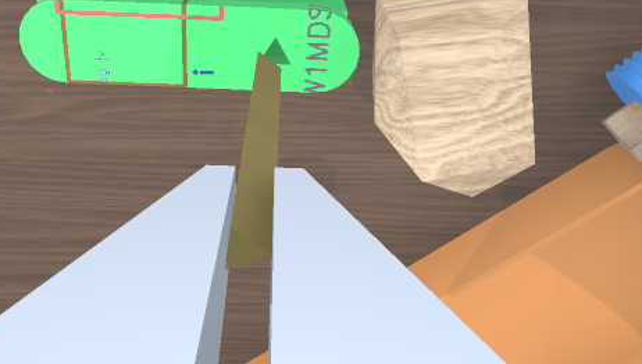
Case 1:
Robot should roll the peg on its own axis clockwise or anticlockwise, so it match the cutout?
clockwise

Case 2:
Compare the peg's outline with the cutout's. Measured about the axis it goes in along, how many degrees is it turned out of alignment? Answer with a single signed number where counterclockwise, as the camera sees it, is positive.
+24 degrees

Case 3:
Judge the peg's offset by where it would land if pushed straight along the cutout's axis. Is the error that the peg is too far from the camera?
No

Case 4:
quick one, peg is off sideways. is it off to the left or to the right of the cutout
to the left

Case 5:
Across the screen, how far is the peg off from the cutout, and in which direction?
3 mm to the left
